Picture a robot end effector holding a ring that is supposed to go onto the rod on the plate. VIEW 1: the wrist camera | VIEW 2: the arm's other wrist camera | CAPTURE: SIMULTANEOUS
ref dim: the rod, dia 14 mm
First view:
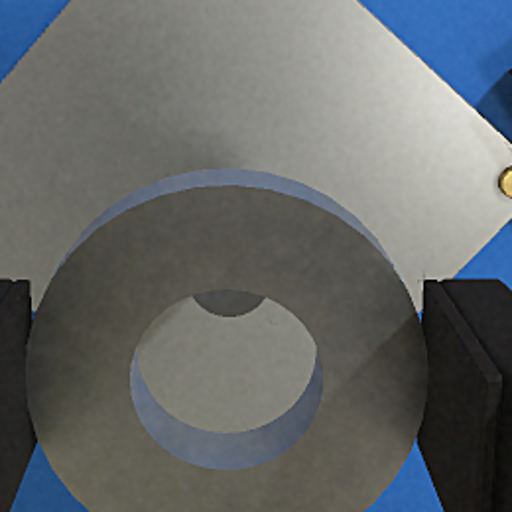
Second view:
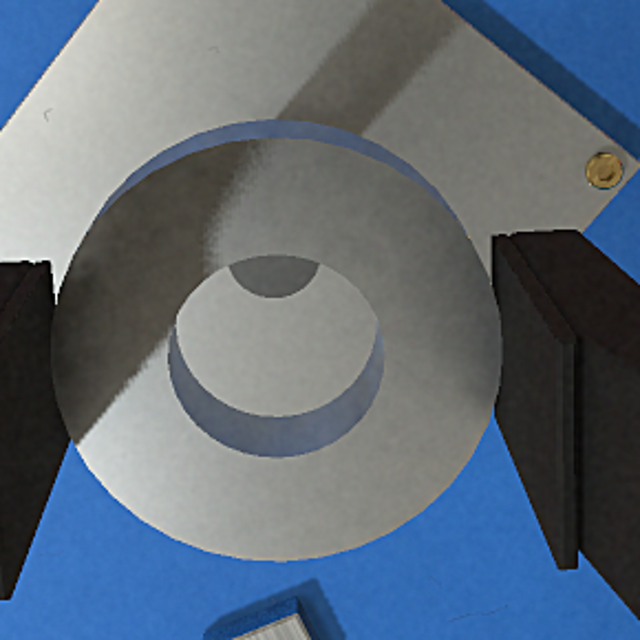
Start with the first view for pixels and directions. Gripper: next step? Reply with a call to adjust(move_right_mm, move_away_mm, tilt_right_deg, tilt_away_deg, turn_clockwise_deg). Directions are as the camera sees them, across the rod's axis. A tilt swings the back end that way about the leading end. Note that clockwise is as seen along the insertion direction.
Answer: adjust(0.4, -0.9, 0, 0, 0)
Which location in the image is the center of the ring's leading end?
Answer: (226, 350)
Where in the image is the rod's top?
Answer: (229, 277)
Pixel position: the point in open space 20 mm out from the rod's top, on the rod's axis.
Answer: (229, 320)
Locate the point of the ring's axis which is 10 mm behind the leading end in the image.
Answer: (226, 381)
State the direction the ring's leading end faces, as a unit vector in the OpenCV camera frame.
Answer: [0.00, -0.21, 0.98]
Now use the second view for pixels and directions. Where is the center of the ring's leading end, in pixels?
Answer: (276, 323)
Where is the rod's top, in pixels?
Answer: (273, 253)
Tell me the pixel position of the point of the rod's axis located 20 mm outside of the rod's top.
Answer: (273, 303)
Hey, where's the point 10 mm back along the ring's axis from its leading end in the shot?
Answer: (276, 358)
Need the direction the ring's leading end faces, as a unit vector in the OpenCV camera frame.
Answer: [0.00, -0.20, 0.98]
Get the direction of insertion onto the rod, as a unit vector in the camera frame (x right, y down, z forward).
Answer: [0.00, -0.20, 0.98]
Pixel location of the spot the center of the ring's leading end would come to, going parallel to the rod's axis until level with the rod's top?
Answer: (276, 247)
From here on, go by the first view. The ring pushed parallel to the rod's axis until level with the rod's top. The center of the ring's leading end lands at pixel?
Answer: (226, 282)
